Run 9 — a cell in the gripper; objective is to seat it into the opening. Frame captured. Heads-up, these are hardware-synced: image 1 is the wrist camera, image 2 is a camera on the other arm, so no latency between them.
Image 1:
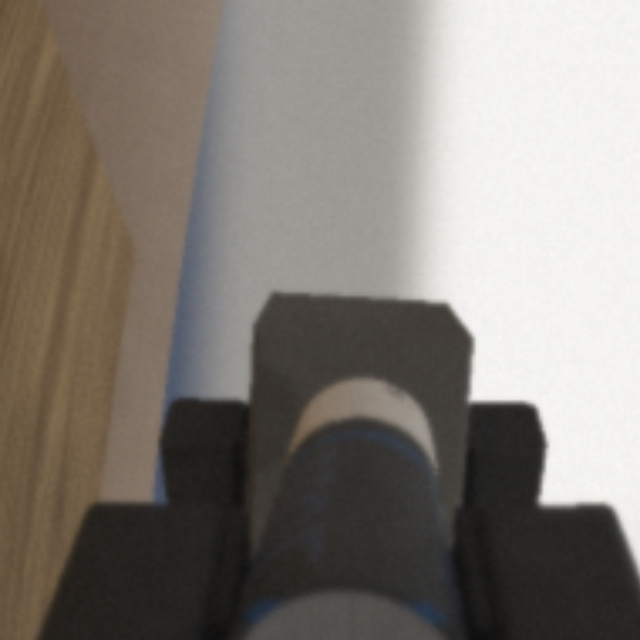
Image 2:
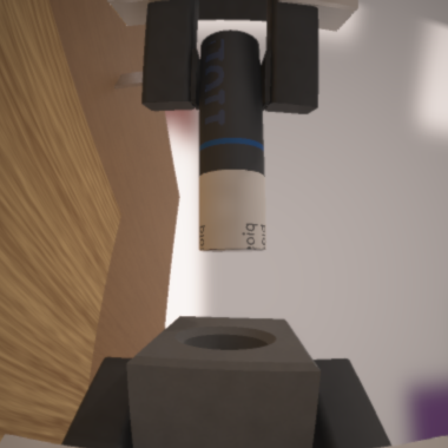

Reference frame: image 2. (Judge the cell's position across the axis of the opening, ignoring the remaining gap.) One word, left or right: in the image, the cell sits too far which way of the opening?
right
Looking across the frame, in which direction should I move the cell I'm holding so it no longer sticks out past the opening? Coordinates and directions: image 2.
To the left.
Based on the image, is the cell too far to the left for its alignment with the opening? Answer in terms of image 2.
No
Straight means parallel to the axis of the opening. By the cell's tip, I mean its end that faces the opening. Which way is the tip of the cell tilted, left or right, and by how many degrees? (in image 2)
Right, 2 degrees
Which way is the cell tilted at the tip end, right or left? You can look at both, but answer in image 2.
Right
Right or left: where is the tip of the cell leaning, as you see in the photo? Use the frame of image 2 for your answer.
right
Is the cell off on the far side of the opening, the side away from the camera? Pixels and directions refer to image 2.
Yes
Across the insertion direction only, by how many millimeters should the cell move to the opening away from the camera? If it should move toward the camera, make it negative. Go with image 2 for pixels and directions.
-15 mm
